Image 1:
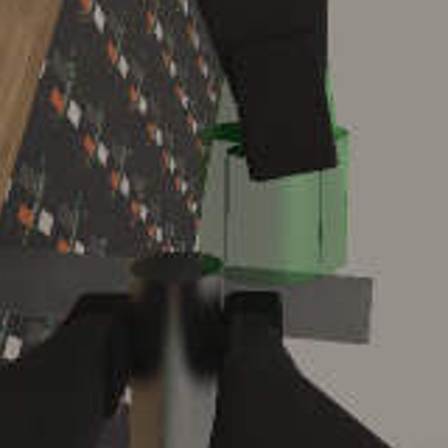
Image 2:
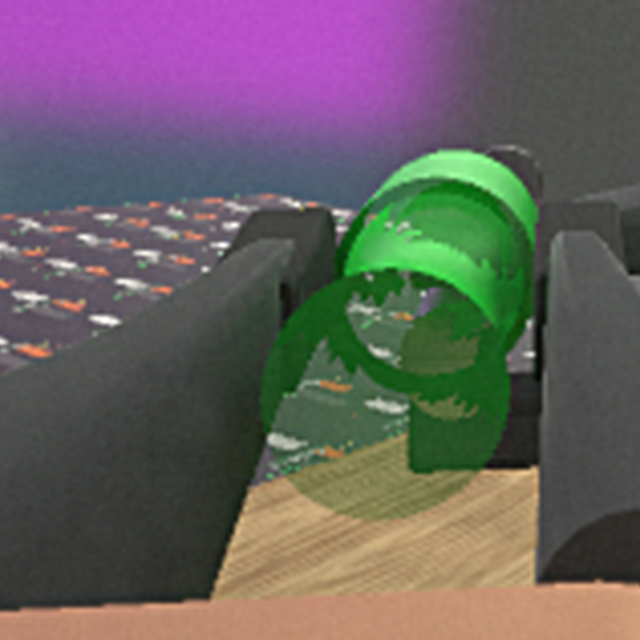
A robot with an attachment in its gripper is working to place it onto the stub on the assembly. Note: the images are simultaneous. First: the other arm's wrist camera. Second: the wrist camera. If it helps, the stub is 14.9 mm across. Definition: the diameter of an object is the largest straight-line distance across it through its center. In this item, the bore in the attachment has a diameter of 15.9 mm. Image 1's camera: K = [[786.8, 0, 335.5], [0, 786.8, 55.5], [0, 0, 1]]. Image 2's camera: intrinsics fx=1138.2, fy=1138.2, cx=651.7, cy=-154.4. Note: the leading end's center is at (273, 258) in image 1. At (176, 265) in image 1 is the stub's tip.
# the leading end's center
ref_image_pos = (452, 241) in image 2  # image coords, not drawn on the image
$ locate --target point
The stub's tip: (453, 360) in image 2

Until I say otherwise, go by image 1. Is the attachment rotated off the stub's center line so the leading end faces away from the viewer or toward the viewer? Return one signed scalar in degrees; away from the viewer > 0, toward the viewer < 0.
0
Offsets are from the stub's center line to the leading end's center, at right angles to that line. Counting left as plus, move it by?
15.8 mm
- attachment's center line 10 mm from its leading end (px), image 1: (274, 199)
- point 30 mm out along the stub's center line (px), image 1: (177, 84)
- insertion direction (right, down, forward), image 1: [-0.02, 1.00, 0.07]
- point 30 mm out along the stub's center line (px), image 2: (427, 450)
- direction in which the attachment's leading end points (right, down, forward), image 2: [-0.08, 0.12, 0.99]
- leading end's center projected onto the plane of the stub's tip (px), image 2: (452, 240)
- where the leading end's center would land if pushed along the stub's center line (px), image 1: (273, 264)
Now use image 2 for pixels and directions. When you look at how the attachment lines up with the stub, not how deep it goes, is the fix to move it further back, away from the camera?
Yes
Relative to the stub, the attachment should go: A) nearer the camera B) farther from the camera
B
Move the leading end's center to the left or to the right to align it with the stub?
right
